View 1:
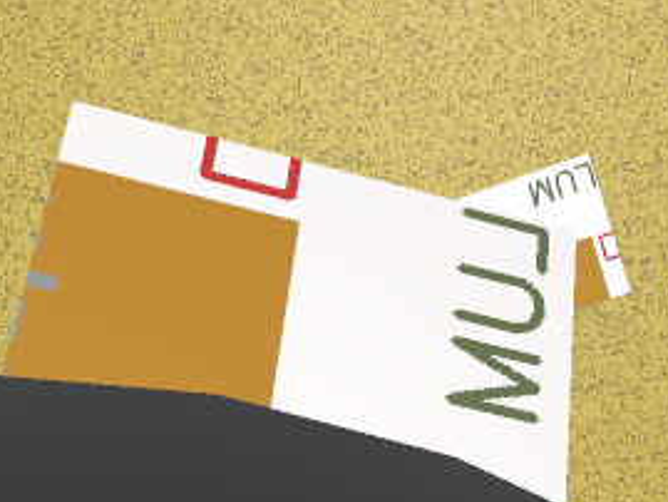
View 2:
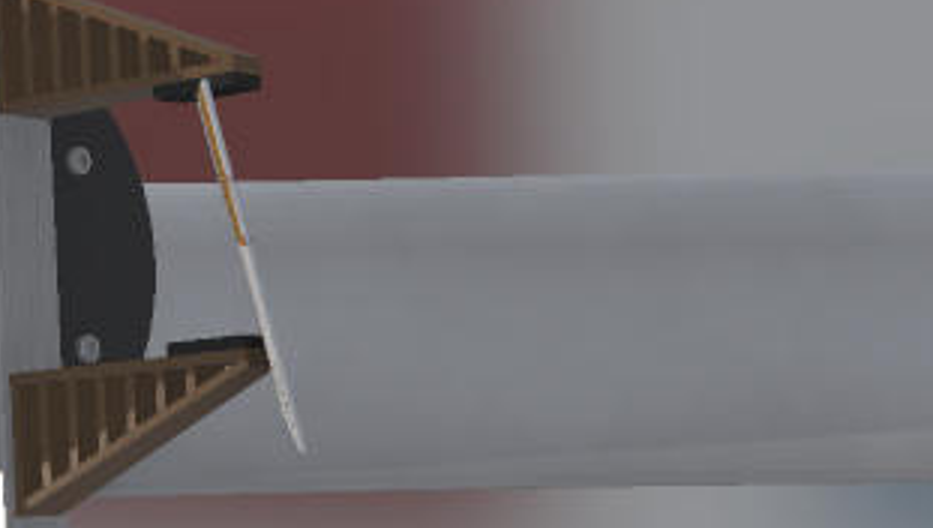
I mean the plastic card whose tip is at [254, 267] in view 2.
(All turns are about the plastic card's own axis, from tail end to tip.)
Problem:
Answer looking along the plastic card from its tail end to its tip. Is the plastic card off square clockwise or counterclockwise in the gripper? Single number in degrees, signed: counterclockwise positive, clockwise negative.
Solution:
-12
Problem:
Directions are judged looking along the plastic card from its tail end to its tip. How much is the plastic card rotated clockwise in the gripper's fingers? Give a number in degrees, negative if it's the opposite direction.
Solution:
12
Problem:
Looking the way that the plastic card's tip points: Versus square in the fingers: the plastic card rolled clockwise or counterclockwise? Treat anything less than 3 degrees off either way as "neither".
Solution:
Clockwise
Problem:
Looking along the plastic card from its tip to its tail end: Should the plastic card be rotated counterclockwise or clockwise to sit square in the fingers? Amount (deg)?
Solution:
Clockwise, 12 degrees
